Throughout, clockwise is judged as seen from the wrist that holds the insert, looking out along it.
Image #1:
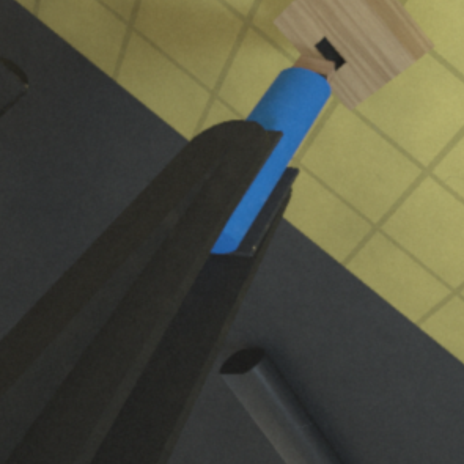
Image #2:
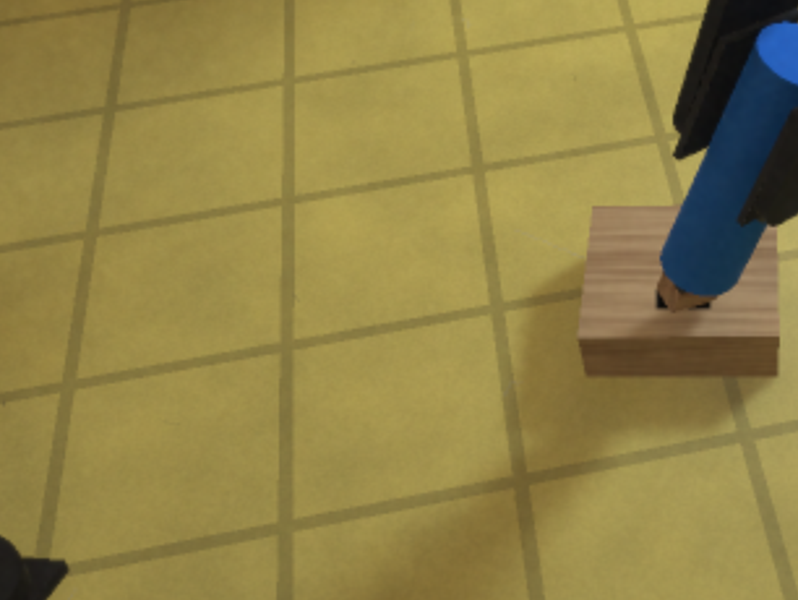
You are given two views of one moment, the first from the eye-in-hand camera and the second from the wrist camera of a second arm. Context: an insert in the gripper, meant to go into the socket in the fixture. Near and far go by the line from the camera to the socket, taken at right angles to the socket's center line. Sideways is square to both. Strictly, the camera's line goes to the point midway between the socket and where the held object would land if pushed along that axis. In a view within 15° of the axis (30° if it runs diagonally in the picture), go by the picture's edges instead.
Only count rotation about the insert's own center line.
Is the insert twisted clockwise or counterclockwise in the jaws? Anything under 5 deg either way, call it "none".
Clockwise
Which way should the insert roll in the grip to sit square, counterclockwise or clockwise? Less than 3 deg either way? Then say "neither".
Counterclockwise
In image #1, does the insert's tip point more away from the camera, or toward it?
Away
